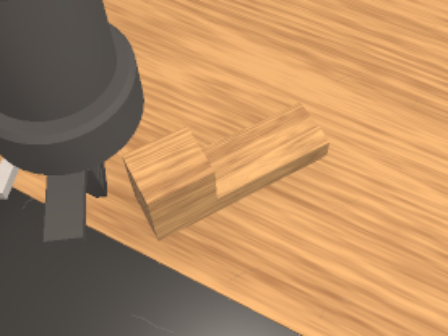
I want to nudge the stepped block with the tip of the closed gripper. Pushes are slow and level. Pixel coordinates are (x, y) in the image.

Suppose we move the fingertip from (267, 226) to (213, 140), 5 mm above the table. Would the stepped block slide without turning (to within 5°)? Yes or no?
No
